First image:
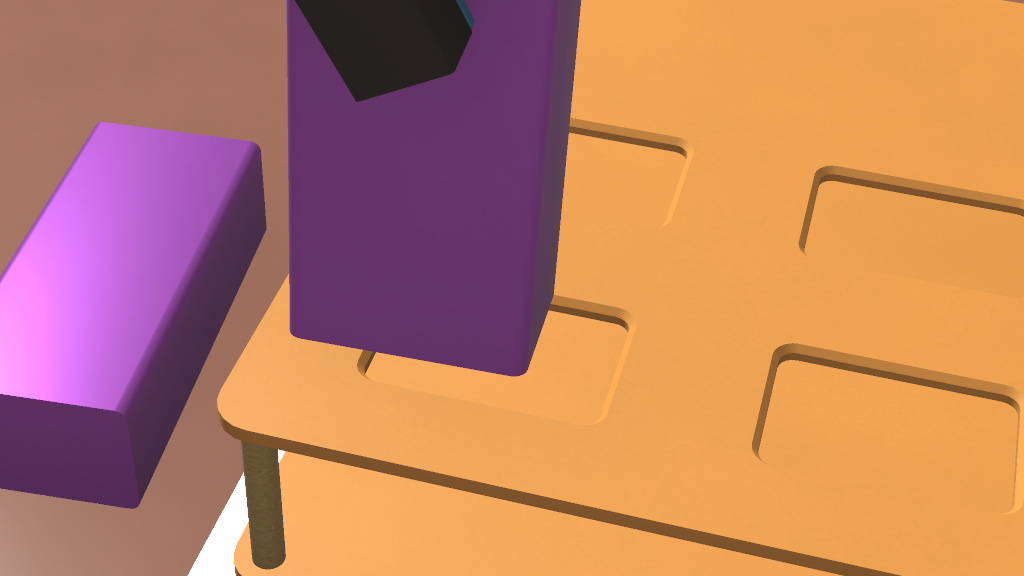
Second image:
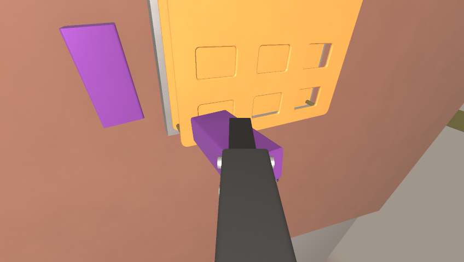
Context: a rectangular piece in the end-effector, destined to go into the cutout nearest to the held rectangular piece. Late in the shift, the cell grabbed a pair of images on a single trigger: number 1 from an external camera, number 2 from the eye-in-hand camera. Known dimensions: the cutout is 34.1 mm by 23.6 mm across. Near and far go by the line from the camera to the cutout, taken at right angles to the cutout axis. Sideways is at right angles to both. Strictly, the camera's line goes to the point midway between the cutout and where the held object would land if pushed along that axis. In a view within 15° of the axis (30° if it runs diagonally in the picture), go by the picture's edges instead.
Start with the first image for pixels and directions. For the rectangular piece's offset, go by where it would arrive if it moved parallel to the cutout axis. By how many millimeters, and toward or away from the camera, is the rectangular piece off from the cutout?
2.1 mm toward the camera.
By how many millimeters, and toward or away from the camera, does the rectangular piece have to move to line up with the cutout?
2.1 mm away from the camera.
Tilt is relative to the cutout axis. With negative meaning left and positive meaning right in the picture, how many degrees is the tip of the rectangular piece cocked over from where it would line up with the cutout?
-2°
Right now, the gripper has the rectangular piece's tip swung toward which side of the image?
Left
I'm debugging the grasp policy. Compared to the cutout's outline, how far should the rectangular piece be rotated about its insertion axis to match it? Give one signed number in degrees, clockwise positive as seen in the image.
3°
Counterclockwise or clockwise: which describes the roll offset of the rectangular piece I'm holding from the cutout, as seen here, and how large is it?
Counterclockwise, 3°.
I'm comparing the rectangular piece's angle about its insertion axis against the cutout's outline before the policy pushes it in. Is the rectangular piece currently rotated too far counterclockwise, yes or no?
Yes.
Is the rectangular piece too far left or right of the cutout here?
left
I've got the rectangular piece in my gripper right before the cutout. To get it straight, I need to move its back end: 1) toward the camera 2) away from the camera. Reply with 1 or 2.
1
